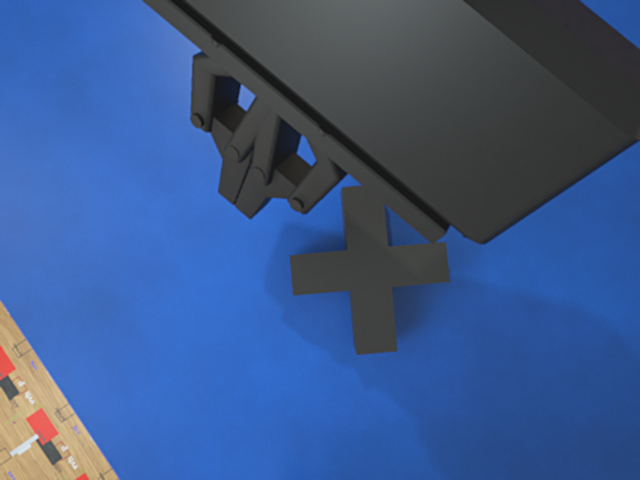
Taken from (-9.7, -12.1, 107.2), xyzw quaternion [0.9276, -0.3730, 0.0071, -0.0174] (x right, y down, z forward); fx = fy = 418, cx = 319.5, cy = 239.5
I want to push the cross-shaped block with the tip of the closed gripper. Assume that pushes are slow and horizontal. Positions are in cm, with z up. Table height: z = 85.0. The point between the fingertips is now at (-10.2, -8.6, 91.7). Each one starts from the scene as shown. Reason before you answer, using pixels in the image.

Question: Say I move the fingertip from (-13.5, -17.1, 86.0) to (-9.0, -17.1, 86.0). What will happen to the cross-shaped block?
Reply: Center of mass: (367, 268)
Path: (334, 380) to (398, 317)
Looking along the push, its line passes 2.8 cm right of the center of mass.
Pushing on the right turns it counterclockwise.
Answer: It slides, and turns counterclockwise by about 35° (seen from above).

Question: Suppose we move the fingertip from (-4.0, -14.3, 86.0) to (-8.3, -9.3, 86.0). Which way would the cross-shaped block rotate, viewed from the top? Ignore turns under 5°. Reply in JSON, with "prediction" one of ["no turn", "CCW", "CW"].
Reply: Center of mass: (367, 268)
Path: (428, 209) to (301, 196)
Looking along the push, its line passes 3.3 cm right of the center of mass.
Pushing on the right turns it counterclockwise.
Answer: {"prediction": "CCW"}
